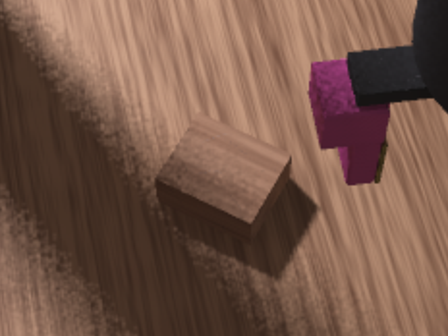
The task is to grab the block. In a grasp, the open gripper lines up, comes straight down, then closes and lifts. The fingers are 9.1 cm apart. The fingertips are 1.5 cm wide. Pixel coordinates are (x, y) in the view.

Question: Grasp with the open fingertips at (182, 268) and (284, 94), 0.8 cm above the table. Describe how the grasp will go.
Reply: It's held firmly, and lifts cleanly.
